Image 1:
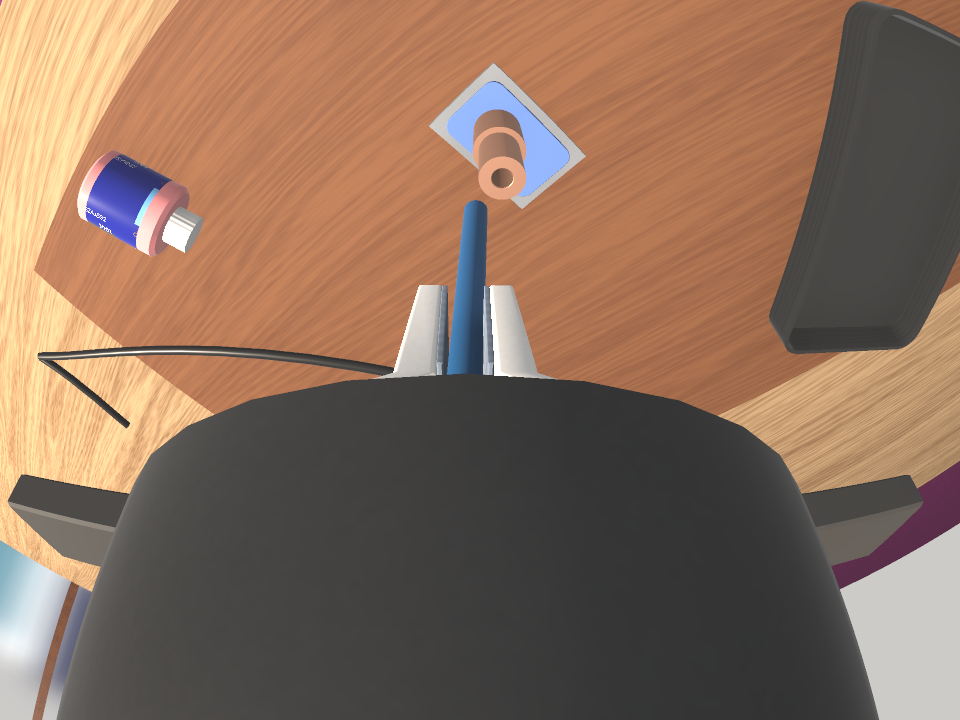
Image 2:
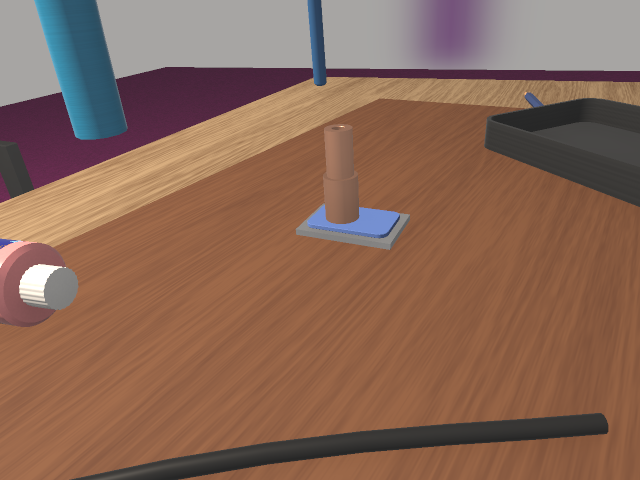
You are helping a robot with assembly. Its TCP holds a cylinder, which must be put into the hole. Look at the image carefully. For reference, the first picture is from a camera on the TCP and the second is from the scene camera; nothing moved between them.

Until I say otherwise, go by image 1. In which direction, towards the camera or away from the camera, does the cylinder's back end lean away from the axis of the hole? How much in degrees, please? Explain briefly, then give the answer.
If it were straight, the cylinder would be seen about 26° from end-on
It's seen about 28° from end-on
Its back end leans 28 - 26 = 2° away from the camera, so its tip points towards the camera
Answer: Away, 2 degrees

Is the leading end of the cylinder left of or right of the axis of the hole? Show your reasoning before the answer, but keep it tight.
Tip at (476, 208), hole at (502, 178)
Gap along the axis ≈ 21.3 mm
Pushed straight in, it lands at (476, 177)
Its miss has a component of 25.9 px left
Scale that way ≈ 3.43 px/mm
Offset = 25.9 / 3.43 = 7.6 mm
Answer: Left

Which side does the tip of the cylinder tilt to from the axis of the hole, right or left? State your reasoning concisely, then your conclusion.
Tip at (476, 208)
50 mm back along its center line: (466, 345)
If it were straight, that would be at (474, 336)
The difference has a component of 8.3 px left
At about 5.73 px/mm, that's 8.3 / 5.73 = 1.4 mm
Its back end leans asin(1.4 / 50) = 2° that way, so its tip points right
Answer: Right

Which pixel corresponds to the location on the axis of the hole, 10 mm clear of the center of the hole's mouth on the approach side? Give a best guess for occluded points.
(503, 192)

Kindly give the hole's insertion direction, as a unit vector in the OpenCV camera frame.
[0.00, -0.69, 0.72]

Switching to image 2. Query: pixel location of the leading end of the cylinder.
(320, 84)

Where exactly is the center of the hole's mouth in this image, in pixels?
(338, 127)

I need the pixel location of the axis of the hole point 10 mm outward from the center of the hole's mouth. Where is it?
(337, 107)

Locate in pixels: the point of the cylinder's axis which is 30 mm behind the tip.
(315, 13)

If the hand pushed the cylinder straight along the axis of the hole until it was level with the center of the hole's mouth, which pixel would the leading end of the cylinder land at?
(323, 130)

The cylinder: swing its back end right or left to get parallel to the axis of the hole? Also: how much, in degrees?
Right, 1 degree

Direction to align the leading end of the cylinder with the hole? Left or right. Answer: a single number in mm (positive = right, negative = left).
7.2

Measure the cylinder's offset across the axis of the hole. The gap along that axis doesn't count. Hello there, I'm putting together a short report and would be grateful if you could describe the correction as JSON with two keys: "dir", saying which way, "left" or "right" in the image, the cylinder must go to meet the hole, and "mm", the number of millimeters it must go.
{"dir": "right", "mm": 7.2}
